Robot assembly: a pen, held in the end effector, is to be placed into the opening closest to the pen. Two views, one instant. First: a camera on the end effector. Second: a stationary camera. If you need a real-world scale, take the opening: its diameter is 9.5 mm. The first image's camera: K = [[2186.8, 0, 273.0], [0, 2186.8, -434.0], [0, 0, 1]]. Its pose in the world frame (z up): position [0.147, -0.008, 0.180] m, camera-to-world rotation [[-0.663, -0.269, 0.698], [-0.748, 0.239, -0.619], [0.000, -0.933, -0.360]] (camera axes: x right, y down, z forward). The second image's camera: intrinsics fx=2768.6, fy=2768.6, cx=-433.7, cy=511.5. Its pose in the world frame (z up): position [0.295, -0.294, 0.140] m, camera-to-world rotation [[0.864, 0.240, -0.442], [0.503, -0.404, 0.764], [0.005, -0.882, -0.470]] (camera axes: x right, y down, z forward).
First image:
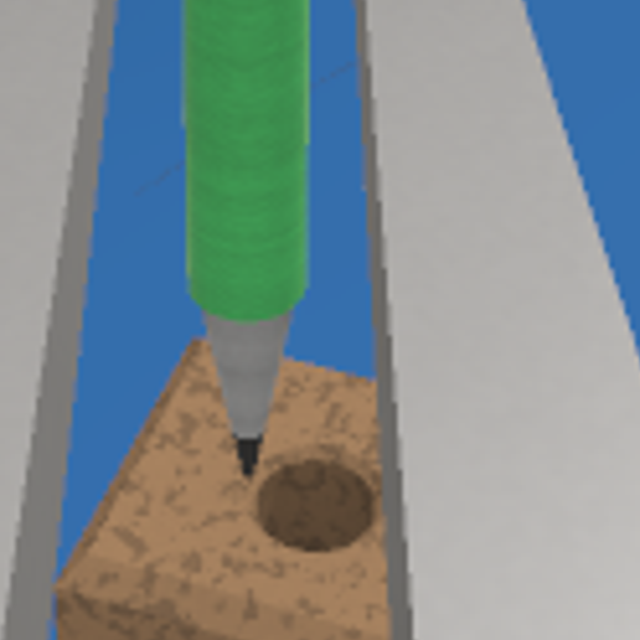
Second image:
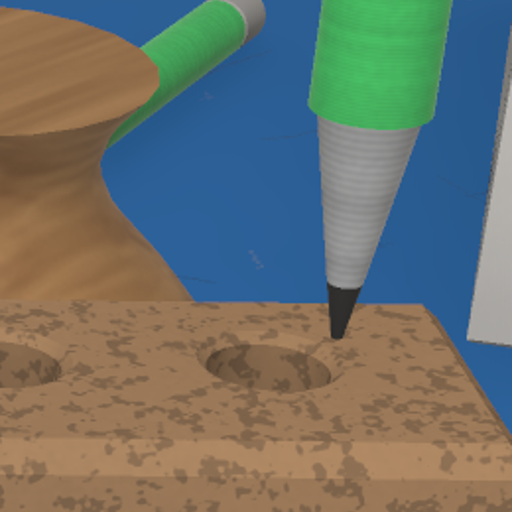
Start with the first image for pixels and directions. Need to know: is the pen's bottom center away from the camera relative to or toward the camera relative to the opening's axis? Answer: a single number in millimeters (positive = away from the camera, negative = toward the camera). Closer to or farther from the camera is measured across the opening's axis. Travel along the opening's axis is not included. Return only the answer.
0.7
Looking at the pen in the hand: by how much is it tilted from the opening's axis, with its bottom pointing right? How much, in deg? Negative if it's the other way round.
0
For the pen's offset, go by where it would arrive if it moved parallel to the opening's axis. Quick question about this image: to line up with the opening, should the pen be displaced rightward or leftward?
It should be displaced rightward.
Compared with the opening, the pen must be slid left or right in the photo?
Right
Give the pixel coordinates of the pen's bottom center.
[248, 473]
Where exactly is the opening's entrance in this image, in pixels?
[315, 496]
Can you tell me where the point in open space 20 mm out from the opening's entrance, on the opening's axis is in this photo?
[316, 288]
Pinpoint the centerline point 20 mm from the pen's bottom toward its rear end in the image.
[247, 265]
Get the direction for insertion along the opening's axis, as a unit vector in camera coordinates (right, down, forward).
[0.00, 0.93, 0.36]
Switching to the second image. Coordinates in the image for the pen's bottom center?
[336, 337]
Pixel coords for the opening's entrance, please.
[269, 360]
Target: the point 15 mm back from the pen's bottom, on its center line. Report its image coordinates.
[364, 153]
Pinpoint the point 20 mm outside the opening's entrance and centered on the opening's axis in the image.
[303, 113]
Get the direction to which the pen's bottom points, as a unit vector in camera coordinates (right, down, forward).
[0.00, 0.88, 0.47]
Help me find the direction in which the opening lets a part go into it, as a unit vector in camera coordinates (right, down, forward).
[0.00, 0.88, 0.47]
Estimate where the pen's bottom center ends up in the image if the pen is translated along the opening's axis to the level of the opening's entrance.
[333, 355]
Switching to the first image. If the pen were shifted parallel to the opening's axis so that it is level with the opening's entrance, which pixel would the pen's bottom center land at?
[248, 489]
